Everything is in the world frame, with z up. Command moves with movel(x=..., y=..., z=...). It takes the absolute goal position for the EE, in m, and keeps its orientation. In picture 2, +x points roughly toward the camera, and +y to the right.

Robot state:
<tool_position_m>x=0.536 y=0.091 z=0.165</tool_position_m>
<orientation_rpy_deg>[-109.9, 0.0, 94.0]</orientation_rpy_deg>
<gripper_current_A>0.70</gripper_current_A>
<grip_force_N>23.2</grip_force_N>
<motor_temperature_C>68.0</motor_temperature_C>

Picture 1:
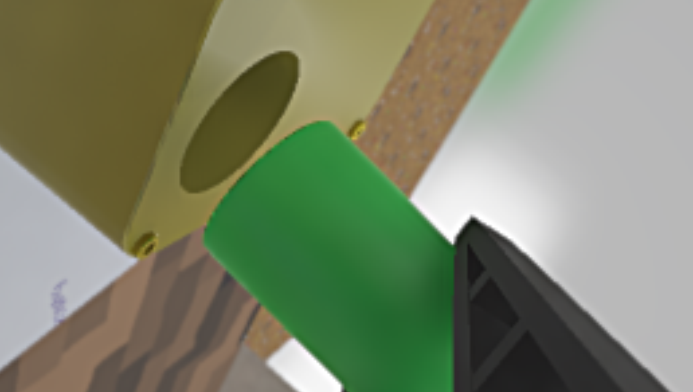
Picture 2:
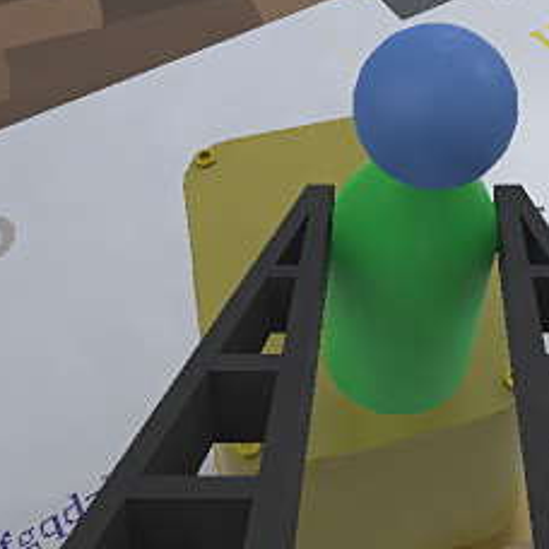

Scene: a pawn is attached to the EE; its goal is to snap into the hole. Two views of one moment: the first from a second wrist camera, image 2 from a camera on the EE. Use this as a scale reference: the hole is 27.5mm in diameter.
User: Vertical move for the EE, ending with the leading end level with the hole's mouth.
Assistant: movel(x=0.536, y=0.091, z=0.153)
